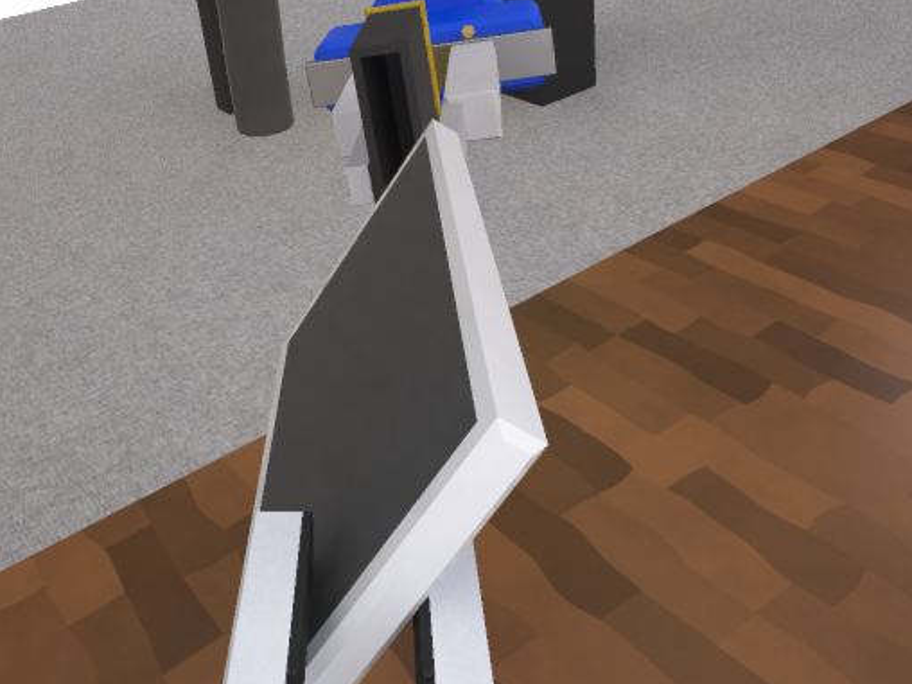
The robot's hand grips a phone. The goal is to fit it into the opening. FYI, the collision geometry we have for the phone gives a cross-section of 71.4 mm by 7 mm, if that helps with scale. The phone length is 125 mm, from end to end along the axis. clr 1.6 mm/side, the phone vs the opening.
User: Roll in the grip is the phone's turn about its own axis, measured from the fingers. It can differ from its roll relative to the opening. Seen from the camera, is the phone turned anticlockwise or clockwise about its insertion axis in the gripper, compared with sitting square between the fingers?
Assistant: Clockwise

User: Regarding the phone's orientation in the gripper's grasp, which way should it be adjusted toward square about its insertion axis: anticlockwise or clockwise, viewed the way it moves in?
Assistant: Anticlockwise

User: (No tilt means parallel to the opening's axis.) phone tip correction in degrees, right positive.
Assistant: 6

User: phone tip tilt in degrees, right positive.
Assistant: -6

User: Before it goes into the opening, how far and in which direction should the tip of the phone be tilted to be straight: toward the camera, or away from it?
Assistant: 3° toward the camera

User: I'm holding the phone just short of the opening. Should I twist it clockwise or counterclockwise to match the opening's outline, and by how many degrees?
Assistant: Counterclockwise, 42 degrees.

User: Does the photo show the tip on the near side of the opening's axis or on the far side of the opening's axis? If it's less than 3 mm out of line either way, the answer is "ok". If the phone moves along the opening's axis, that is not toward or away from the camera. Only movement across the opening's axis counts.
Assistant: far side

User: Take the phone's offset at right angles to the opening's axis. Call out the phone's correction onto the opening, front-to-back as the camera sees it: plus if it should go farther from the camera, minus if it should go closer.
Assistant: -7.2 mm
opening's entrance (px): (403, 189)
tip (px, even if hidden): (366, 241)
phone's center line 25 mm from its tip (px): (366, 286)
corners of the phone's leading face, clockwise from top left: (434, 125), (448, 133), (304, 348), (290, 341)
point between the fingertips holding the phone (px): (362, 544)
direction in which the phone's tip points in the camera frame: [0.00, -0.32, 0.95]
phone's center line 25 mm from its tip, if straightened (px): (353, 288)
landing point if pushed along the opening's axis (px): (375, 208)
